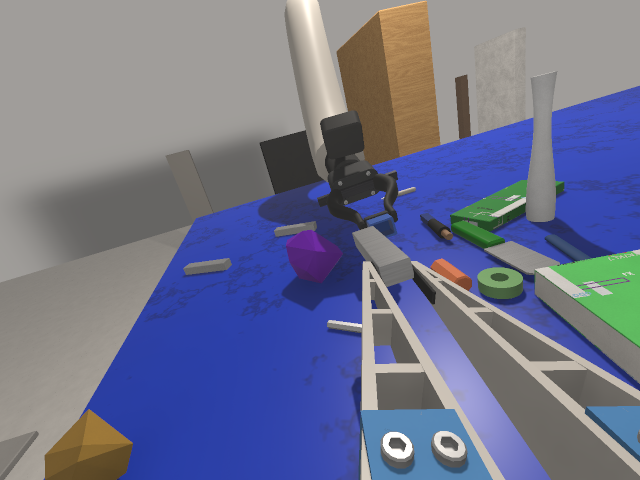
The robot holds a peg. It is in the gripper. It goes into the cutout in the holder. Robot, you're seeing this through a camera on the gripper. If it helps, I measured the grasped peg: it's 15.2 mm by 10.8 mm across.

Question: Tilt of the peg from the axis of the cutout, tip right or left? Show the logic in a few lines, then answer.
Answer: Tip at (364, 236)
50 mm back along its center line: (386, 260)
If it were straight, that would be at (381, 260)
The difference has a component of 4.8 px right
At about 1.91 px/mm, that's 4.8 / 1.91 = 2.5 mm
Its rear end leans asin(2.5 / 50) = 3° that way, so its tip points left
=> Left
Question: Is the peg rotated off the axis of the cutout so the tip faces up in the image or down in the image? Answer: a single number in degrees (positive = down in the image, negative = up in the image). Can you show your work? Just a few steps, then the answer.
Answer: Tip at (364, 236)
50 mm back along its center line: (386, 260)
If it were straight, that would be at (381, 260)
The difference has a component of 0.2 px up in the image
At about 1.82 px/mm, that's 0.2 / 1.82 = 0.1 mm
Its rear end leans asin(0.1 / 50) = 0° that way
=> 0
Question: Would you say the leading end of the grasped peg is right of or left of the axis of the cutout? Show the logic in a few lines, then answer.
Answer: Tip at (364, 236), cutout at (383, 229)
Gap along the axis ≈ 54.0 mm
Pushed straight in, it lands at (353, 220)
Its miss has a component of 30.4 px left
Scale that way ≈ 1.15 px/mm
Offset = 30.4 / 1.15 = 26.4 mm
=> Left
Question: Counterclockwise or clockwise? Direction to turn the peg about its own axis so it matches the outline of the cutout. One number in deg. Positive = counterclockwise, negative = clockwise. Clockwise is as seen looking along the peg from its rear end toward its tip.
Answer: 1
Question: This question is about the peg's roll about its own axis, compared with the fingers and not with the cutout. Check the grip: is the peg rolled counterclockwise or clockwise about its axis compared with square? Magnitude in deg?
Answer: Counterclockwise, 17 deg
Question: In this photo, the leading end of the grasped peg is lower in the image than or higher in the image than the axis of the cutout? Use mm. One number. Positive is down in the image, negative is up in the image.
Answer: -8.2
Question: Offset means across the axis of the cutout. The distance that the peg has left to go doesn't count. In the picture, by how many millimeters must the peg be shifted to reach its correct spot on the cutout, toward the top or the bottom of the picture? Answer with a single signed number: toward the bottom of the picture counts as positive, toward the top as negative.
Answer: +8.2 mm
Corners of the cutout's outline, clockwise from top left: (371, 225), (391, 219), (395, 233), (376, 239)
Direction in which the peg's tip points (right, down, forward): [-0.08, -0.26, 0.96]
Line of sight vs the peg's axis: 20 deg
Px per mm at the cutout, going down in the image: 1.1
